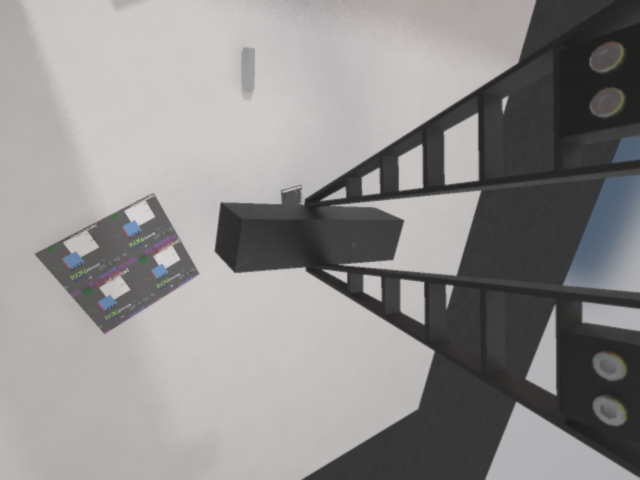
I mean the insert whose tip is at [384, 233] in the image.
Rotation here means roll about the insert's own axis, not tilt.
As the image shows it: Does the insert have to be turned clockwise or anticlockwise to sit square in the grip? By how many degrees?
20.6 degrees anticlockwise
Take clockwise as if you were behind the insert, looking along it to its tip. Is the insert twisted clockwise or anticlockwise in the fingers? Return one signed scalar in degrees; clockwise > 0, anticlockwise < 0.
+20.6
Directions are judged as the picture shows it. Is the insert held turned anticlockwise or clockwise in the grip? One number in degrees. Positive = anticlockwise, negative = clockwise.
-20.6
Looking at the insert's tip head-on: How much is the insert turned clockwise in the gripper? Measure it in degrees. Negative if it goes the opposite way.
-20.6
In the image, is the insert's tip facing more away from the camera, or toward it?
away
